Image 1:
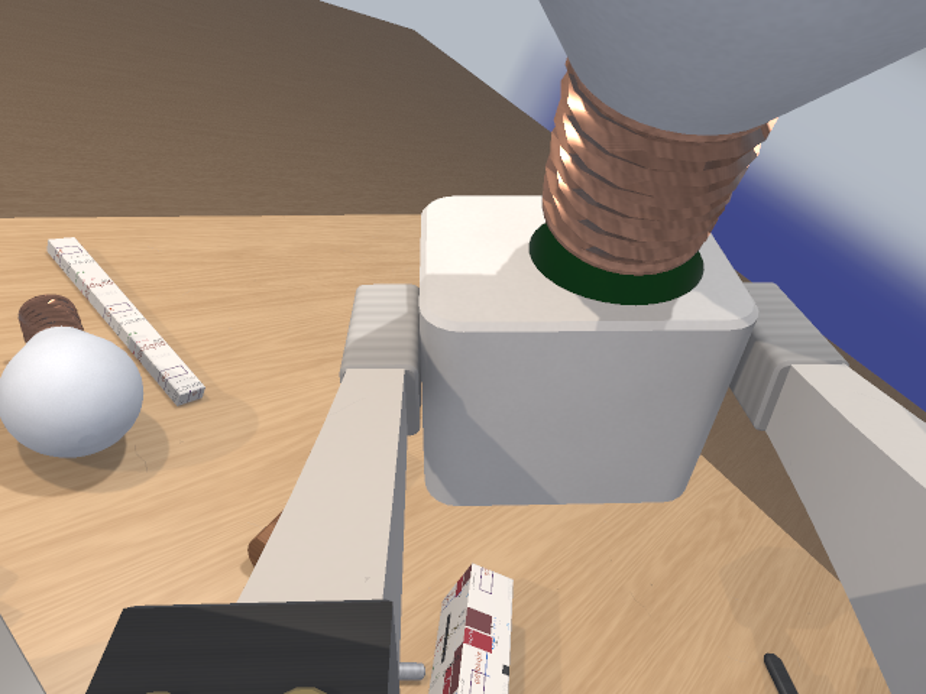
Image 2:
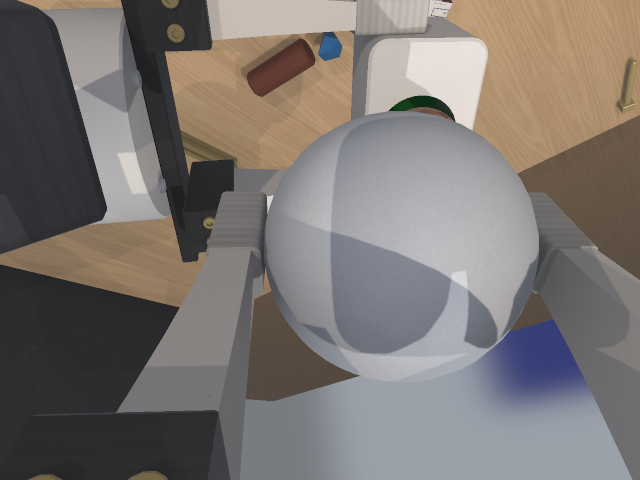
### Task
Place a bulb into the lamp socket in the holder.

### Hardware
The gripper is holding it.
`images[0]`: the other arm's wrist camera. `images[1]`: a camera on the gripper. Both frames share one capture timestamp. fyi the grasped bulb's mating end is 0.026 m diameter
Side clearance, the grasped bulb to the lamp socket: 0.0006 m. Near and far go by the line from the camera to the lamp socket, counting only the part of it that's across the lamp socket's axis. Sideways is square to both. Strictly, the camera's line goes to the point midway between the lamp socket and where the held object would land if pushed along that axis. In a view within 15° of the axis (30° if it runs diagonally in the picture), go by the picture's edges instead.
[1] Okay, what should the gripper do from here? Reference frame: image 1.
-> Swing the bulb's tail end 6.0° left and 18.3° farther from the camera, pivoting on its leading end. Then slide it straight in.
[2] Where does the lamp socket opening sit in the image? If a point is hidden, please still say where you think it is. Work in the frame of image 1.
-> (614, 252)
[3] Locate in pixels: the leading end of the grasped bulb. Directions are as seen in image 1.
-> (623, 210)
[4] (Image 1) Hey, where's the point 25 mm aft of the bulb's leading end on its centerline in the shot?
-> (678, 63)
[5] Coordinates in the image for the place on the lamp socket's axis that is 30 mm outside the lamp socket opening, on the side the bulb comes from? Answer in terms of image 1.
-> (657, 51)
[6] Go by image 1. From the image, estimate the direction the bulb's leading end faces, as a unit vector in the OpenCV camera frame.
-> [-0.03, 0.49, 0.87]
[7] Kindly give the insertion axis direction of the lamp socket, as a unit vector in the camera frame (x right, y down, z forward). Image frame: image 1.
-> [-0.02, 0.75, 0.66]
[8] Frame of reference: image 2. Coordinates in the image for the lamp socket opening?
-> (416, 135)
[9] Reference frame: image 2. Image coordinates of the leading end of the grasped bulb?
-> (421, 143)
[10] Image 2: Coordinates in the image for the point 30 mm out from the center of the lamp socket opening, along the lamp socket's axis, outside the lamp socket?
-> (440, 175)
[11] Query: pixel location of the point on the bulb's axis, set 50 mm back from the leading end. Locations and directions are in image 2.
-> (400, 223)
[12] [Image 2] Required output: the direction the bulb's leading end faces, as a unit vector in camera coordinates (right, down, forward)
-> [0.29, -0.56, 0.78]
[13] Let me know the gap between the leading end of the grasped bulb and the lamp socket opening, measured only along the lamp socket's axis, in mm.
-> 7.5 mm
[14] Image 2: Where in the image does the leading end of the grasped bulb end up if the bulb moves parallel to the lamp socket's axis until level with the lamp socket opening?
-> (416, 135)
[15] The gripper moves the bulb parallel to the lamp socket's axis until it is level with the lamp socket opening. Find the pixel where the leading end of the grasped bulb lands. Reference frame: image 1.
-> (614, 252)
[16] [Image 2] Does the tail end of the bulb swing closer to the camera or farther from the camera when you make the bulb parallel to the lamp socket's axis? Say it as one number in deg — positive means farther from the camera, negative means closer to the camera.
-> 11.3
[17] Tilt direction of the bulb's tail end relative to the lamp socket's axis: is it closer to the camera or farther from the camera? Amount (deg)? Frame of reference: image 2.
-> closer, 11.3°
